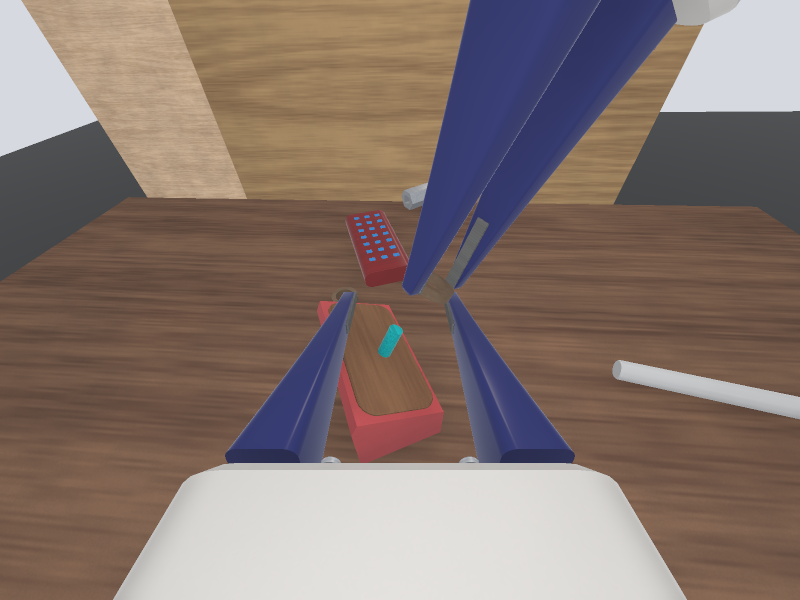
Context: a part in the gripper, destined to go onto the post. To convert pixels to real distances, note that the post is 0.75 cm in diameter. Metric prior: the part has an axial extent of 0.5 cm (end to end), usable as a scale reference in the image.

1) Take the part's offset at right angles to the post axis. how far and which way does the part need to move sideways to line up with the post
4.7 mm left

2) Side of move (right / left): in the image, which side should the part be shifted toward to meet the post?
Left

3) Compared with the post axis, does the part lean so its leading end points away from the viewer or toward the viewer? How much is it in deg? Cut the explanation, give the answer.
5° toward
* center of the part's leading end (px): x=428, y=289
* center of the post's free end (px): x=396, y=329
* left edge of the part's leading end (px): x=409, y=277
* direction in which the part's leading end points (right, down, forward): [-0.46, 0.77, 0.45]
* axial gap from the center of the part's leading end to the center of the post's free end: 30.6 mm
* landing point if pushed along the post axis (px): x=403, y=335
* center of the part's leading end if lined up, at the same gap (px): x=420, y=283
